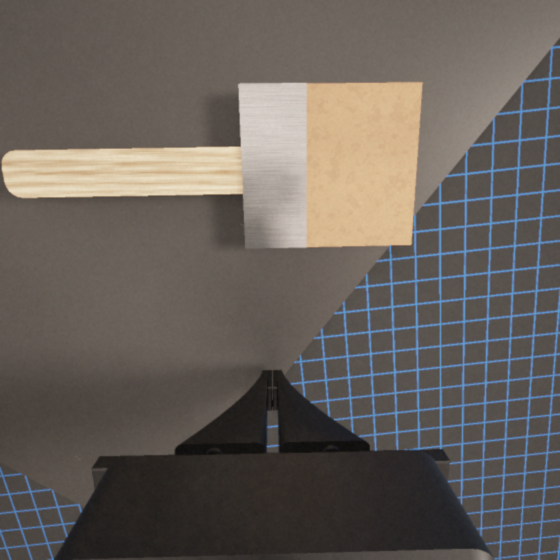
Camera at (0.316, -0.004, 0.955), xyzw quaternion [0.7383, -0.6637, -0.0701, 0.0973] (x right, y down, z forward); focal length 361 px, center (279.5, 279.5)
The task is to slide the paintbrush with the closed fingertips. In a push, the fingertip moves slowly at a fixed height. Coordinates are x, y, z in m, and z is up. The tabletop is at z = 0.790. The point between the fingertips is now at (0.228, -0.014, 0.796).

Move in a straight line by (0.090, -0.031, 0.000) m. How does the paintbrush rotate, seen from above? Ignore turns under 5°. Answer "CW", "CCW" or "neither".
CCW

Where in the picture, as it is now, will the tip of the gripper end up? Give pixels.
(366, 198)

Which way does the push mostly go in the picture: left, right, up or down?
up

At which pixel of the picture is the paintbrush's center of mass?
(262, 171)

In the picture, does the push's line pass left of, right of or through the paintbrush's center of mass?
Right of it
